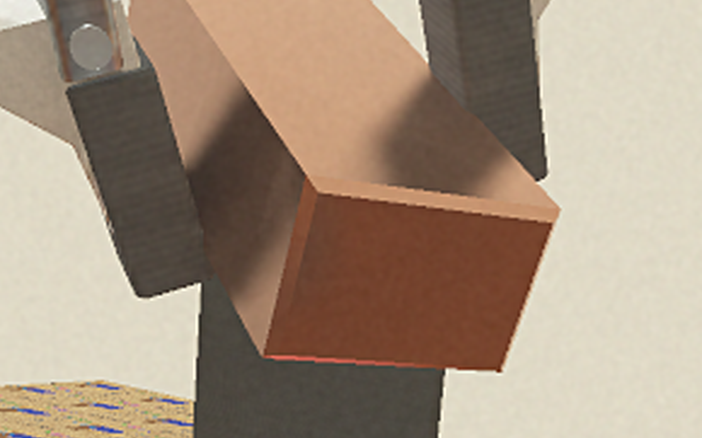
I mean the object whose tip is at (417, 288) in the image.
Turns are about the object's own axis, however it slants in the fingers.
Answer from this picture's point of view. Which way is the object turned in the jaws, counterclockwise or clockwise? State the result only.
clockwise
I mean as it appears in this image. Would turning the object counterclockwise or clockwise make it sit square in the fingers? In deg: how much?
counterclockwise, 25°
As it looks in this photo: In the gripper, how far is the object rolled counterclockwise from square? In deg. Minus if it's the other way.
-25
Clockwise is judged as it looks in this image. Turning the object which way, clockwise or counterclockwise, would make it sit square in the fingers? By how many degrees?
counterclockwise, 25°
